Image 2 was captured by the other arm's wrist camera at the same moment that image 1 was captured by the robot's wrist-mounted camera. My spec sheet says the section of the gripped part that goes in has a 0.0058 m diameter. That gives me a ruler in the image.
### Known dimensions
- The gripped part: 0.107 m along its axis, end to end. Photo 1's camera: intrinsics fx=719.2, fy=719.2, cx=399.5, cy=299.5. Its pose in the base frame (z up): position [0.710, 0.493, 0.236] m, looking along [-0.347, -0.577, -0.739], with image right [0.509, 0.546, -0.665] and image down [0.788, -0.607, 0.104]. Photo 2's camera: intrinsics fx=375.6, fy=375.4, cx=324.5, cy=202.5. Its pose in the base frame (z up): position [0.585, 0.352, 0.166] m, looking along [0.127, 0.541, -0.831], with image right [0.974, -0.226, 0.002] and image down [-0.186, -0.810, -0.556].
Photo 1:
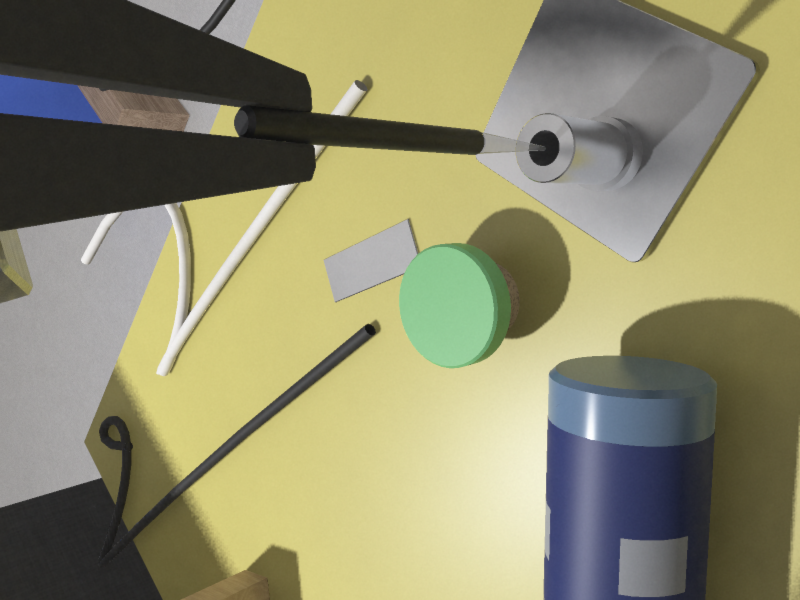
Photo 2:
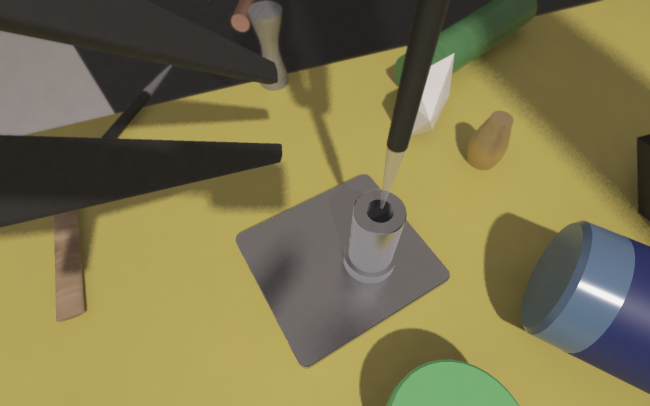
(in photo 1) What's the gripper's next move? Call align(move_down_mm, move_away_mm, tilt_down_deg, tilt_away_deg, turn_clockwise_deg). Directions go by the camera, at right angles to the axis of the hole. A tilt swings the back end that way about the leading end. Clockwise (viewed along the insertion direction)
align(-0.1, 0.8, 0, 0, 0)
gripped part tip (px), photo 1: (543, 148)
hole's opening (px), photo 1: (543, 148)
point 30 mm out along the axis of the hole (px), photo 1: (485, 142)
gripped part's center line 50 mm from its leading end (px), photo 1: (436, 139)
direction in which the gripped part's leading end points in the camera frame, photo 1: [0.66, -0.11, 0.74]
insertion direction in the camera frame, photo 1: [0.67, -0.10, 0.74]
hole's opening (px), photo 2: (379, 210)
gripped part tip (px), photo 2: (381, 207)
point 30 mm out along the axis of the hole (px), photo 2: (391, 158)
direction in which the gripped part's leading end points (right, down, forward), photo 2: [-0.01, 0.55, 0.83]
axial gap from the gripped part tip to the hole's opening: 1 mm
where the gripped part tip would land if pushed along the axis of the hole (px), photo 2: (381, 209)
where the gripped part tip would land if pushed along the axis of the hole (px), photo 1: (546, 148)
